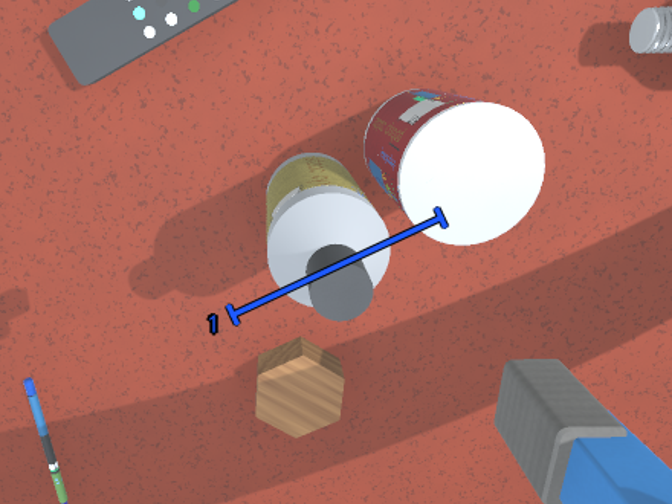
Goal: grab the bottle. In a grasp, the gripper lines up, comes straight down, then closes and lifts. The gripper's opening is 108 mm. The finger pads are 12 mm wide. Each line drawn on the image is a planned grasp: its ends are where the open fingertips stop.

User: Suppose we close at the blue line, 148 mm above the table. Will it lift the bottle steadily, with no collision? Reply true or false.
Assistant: true
